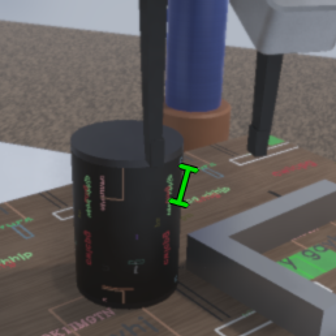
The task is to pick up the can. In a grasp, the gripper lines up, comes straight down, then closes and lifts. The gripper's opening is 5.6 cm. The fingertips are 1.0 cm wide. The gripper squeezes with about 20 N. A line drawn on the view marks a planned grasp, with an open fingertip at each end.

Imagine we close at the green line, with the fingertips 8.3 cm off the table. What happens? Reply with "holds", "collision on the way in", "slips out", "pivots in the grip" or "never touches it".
slips out
